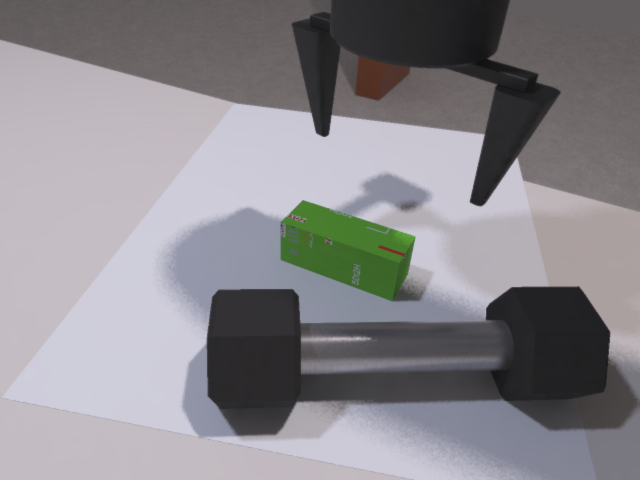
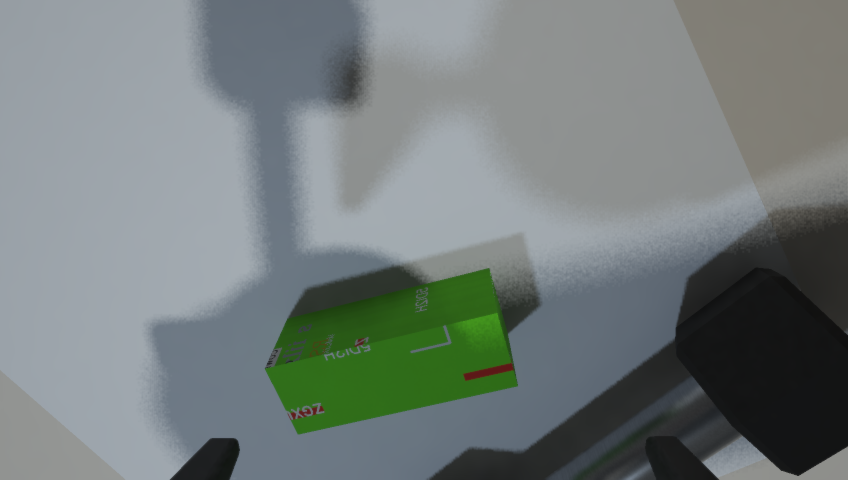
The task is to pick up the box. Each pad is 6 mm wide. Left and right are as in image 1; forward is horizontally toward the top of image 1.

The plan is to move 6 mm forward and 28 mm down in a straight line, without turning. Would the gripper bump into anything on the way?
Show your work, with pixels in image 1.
Path of the gripper's tip: (392, 165) to (385, 202)
Height above the table: 75 mm to 47 mm
Nothing is in the way.
Answer: No.
